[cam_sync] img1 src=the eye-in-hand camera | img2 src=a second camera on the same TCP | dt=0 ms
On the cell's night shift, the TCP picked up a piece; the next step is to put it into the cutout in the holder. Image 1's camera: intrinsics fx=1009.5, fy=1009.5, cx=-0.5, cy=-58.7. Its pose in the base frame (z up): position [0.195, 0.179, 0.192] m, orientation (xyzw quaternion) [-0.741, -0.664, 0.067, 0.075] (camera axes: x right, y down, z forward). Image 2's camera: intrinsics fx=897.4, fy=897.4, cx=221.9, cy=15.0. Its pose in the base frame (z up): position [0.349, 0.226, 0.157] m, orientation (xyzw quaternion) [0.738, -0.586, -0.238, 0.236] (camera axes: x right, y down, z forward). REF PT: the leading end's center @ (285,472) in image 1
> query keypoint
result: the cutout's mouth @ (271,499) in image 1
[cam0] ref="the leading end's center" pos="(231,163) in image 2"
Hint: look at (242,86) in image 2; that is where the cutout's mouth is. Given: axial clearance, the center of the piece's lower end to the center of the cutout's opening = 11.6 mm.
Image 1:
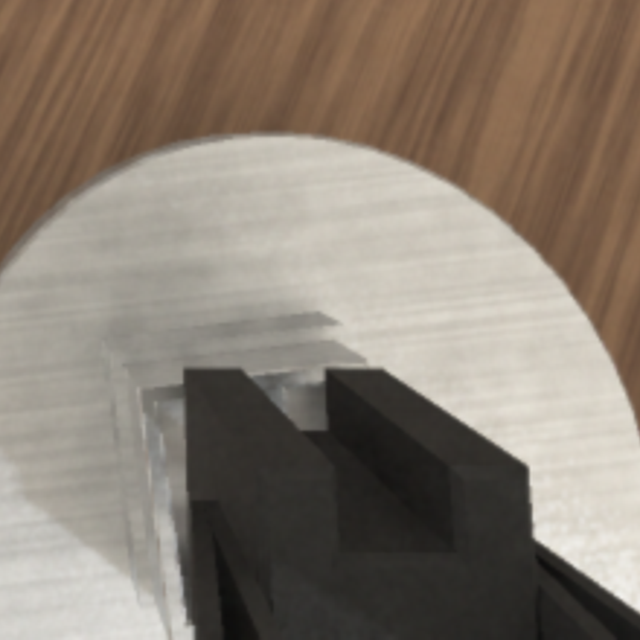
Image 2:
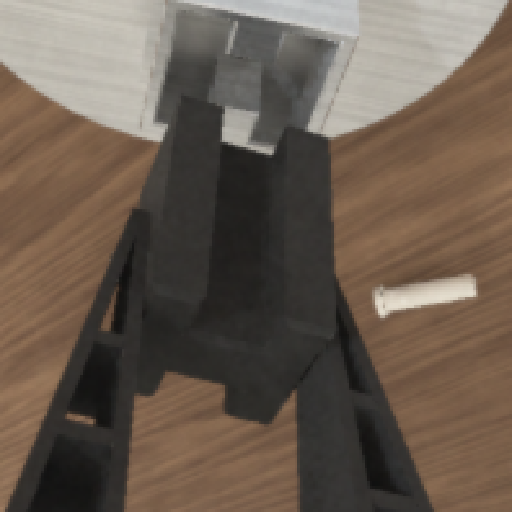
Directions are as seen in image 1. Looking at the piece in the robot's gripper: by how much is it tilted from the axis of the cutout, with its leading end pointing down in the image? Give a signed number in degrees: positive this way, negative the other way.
-2
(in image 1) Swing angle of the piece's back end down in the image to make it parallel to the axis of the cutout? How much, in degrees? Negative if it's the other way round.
-2
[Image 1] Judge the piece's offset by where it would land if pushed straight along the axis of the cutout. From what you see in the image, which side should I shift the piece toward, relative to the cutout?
The right
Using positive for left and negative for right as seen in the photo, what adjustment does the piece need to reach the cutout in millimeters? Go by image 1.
-1.0 mm
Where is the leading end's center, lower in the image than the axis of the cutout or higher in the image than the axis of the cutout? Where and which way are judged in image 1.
higher
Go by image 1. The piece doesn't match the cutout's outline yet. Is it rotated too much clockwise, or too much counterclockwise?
It's rotated too much clockwise.
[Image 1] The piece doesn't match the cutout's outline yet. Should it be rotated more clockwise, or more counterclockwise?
It should be rotated more counterclockwise.
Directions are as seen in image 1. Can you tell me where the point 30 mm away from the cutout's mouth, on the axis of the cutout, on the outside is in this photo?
(347,597)
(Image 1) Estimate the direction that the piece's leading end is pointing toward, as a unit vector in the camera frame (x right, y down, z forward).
[-0.01, 0.16, 0.99]
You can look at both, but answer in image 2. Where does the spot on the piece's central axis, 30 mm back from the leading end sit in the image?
(218,320)
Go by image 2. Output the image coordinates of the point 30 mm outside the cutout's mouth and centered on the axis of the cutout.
(231,228)
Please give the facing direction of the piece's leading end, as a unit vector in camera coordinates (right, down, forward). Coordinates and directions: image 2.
[0.07, -0.60, 0.80]
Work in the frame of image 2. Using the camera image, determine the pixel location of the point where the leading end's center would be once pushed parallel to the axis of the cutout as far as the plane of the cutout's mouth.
(235,113)
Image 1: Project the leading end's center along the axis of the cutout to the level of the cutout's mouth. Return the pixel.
(261,445)
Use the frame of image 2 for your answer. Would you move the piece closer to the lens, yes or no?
Yes
